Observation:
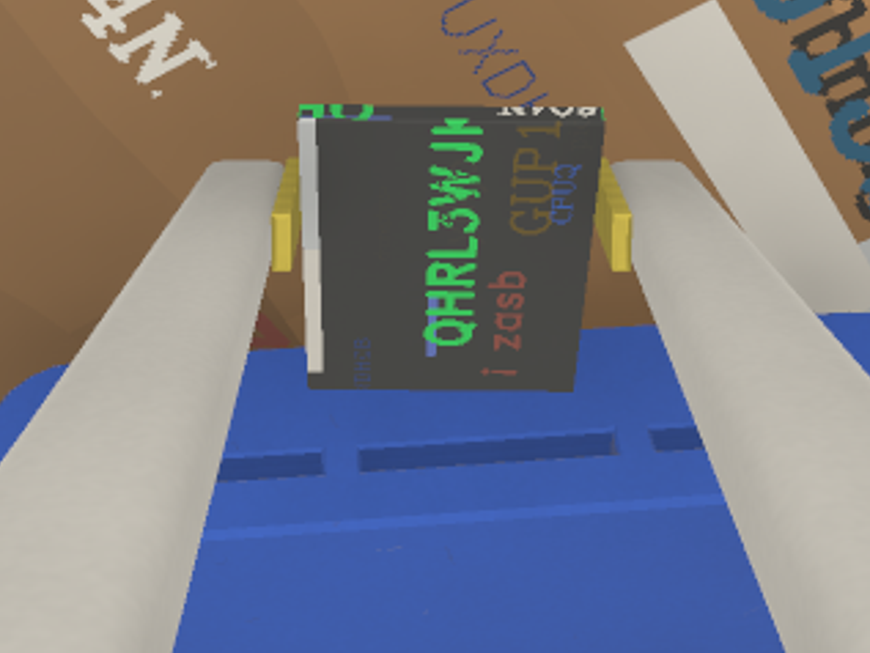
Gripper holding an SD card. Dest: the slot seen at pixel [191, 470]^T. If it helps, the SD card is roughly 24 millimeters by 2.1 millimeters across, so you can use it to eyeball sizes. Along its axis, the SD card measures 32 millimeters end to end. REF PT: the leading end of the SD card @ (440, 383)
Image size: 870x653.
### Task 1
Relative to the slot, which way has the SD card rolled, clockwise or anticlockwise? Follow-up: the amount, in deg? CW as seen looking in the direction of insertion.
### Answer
Clockwise, 5°
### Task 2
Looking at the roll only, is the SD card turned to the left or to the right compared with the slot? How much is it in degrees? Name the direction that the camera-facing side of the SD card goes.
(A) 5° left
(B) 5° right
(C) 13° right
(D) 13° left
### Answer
A
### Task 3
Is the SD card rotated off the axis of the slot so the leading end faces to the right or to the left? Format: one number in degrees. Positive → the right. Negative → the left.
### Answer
-1
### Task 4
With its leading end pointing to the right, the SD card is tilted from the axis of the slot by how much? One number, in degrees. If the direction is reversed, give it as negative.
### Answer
-1
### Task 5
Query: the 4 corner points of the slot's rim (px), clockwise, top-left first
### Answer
(62, 467), (321, 449), (322, 472), (59, 490)
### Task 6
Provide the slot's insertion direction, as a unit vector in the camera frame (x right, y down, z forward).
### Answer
[0.00, 0.78, 0.63]
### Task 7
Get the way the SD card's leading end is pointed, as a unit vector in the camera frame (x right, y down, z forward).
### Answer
[-0.02, 0.77, 0.64]
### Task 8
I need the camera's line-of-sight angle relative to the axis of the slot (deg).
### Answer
39°
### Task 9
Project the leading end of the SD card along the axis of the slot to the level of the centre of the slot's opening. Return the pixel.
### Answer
(439, 462)
